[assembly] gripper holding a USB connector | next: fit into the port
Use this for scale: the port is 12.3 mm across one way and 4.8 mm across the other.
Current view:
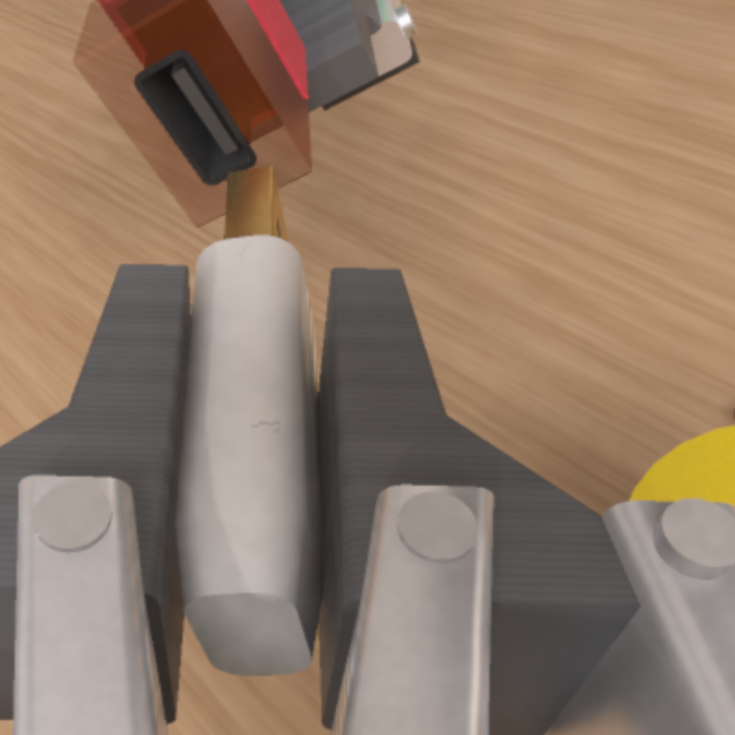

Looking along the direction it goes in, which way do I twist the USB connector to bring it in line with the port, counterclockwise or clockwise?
Twist it 20° counterclockwise.
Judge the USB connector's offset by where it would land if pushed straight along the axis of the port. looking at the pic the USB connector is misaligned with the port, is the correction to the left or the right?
to the left
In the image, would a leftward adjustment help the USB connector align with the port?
Yes
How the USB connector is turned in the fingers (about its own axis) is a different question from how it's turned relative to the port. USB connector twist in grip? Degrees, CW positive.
-11°
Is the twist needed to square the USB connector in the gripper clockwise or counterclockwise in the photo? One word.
clockwise
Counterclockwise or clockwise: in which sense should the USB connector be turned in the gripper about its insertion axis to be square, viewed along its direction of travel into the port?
Clockwise
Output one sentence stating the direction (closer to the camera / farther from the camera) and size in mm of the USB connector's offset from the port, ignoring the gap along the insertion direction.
The USB connector is 9 mm farther from the camera.
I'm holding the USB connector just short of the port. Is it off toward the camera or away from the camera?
It's off away from the camera.
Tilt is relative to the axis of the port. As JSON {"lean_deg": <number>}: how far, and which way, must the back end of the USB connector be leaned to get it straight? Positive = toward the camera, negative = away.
{"lean_deg": 5}
